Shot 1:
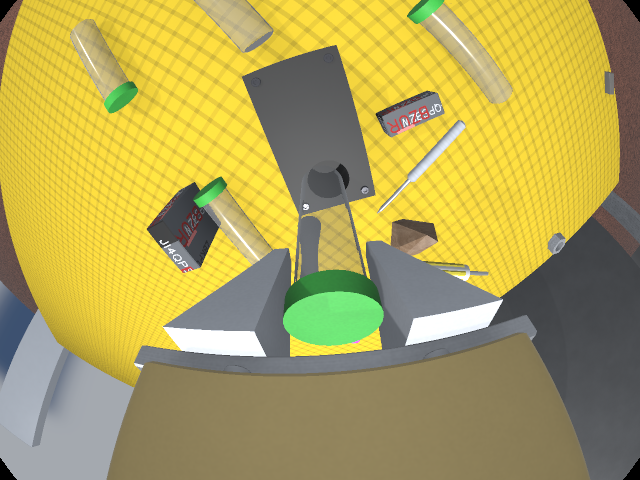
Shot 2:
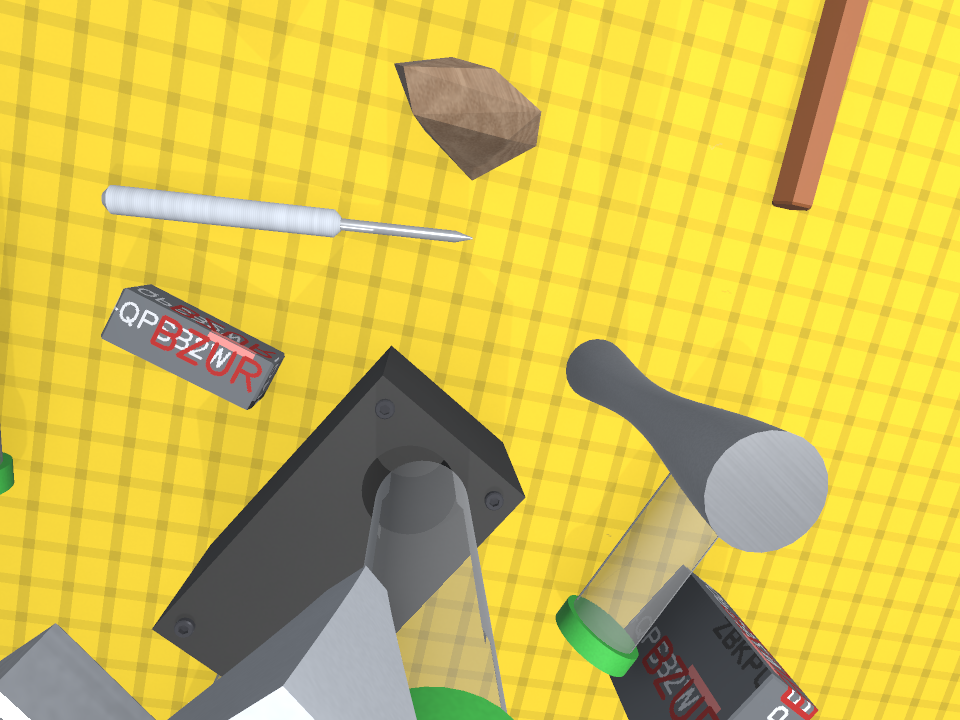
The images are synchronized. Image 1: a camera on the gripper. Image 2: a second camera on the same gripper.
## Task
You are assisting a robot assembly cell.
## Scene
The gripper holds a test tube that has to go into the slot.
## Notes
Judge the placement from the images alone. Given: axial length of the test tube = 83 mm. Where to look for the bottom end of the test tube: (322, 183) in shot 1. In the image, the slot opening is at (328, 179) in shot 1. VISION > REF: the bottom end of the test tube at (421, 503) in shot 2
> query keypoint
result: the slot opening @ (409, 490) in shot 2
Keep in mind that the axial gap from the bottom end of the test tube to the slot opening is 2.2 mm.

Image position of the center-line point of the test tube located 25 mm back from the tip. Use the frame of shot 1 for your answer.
(324, 207)
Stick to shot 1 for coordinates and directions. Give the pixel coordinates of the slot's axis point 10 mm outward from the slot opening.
(329, 188)
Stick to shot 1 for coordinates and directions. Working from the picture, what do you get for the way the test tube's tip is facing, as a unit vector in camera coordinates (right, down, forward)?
[-0.03, -0.62, 0.79]
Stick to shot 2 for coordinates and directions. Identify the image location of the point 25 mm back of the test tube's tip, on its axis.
(422, 557)
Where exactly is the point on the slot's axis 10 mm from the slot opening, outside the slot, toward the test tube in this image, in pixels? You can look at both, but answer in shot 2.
(408, 508)
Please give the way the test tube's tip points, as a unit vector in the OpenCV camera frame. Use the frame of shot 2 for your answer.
[-0.10, -0.20, 0.98]
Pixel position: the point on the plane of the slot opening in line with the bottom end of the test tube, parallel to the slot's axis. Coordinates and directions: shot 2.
(421, 499)
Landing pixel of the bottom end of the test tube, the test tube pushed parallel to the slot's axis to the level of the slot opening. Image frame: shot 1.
(322, 182)
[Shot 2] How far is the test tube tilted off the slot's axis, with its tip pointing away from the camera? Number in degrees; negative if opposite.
-0.6
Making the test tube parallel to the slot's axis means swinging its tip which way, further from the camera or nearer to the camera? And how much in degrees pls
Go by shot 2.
0.6° further
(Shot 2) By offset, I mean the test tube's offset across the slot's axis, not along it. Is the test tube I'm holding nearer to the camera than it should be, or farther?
It's farther than it should be.
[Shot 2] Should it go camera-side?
Yes.
